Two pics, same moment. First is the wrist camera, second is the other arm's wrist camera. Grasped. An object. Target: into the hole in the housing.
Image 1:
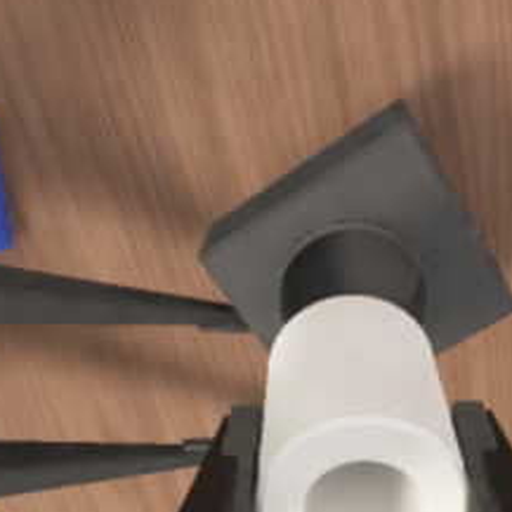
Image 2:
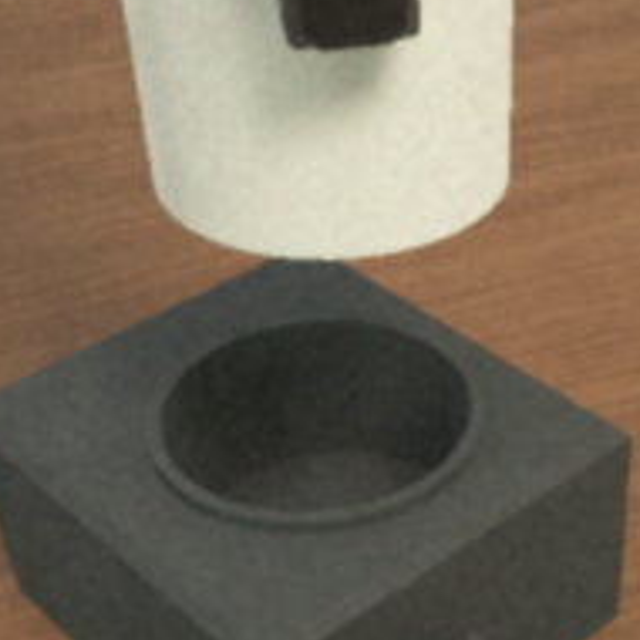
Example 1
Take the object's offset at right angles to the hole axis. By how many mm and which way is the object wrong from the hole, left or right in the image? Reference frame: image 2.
5.1 mm right
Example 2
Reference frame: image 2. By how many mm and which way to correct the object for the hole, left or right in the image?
5.1 mm left
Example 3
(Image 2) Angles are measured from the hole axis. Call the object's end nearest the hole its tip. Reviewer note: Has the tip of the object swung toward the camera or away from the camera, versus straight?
The tip has swung 2° toward the camera.
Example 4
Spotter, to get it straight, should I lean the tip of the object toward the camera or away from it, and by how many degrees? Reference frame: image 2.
Away from the camera, 2°
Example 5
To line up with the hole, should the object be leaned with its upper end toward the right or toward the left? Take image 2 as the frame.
Its upper end should be leaned toward the left.
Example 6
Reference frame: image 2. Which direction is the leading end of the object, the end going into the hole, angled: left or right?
left
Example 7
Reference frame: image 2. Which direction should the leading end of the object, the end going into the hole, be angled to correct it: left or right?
right
